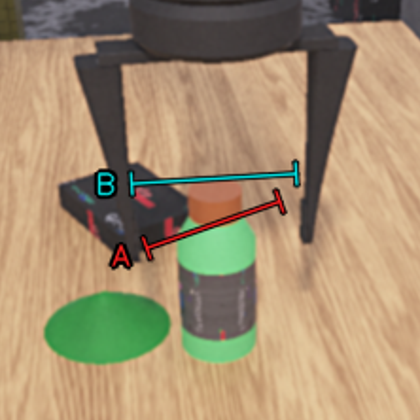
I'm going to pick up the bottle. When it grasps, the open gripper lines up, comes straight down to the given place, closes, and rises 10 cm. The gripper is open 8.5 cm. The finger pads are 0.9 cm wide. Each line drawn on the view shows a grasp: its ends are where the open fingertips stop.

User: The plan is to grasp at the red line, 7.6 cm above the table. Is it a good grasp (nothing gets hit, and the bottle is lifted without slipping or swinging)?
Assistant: Yes
